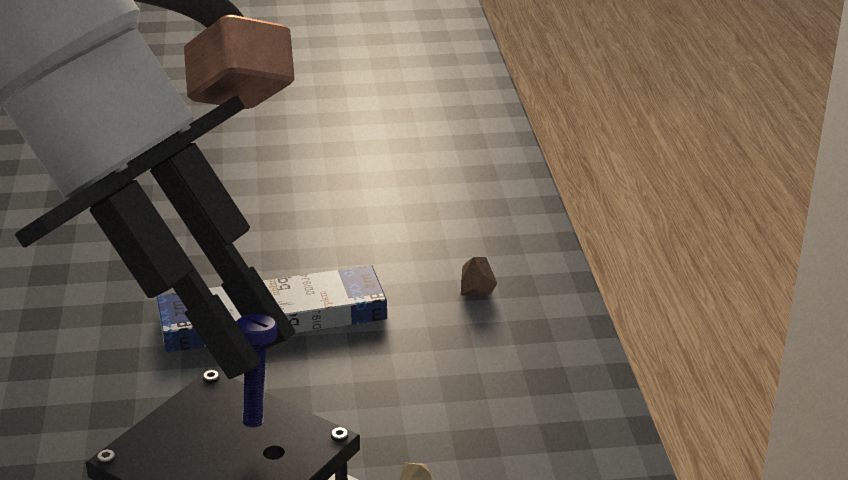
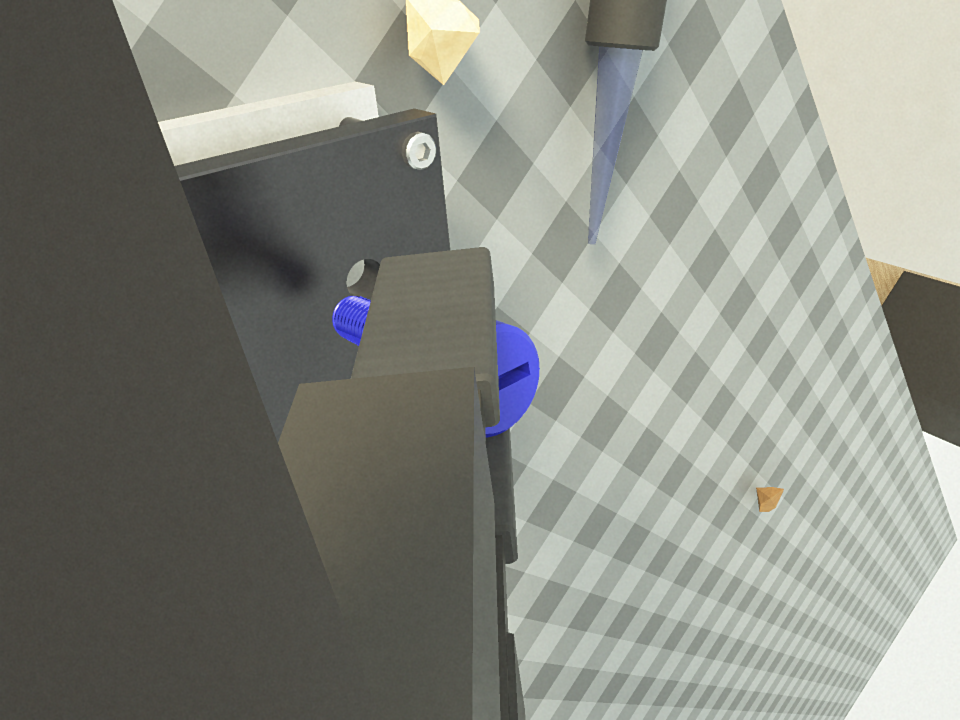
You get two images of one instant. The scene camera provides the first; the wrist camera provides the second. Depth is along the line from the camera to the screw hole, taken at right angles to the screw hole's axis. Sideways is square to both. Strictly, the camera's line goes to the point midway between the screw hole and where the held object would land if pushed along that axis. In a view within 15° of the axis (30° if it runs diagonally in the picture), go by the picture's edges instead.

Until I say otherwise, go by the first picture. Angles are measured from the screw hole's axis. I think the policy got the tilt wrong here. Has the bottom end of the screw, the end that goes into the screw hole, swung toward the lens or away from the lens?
toward

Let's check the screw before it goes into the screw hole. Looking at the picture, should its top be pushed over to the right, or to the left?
Left

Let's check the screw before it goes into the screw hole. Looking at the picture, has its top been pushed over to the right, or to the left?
Right

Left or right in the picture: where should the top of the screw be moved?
Left

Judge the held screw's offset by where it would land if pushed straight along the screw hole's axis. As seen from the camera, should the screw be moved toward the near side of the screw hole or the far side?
near

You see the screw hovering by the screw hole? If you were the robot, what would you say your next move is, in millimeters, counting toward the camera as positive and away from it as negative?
+6 mm

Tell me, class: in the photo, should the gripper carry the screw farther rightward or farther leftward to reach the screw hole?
It should carry it farther rightward.

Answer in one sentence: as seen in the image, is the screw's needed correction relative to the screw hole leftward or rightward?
Its needed correction is rightward.

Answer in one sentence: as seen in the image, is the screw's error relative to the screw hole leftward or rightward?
Its error is leftward.
